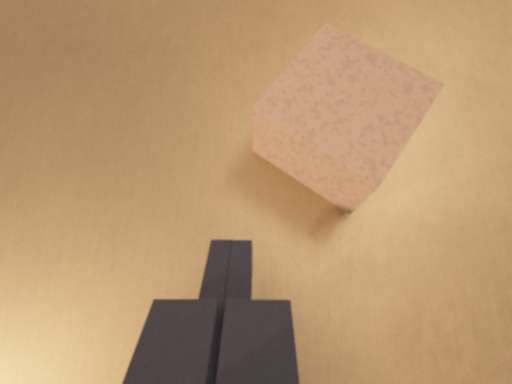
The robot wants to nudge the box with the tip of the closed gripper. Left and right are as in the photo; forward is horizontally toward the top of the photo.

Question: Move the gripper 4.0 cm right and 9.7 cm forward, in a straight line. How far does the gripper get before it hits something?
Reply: About 4.8 cm

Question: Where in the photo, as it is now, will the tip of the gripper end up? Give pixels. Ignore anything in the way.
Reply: (321, 49)

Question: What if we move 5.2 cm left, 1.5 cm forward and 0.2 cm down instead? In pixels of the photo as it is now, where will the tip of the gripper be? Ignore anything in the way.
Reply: (104, 215)

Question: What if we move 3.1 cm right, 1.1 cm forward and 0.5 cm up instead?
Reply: (315, 219)

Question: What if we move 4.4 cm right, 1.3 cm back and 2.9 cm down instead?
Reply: (334, 291)

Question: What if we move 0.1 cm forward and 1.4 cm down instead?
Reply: (235, 256)

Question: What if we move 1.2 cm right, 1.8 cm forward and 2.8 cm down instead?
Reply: (263, 222)
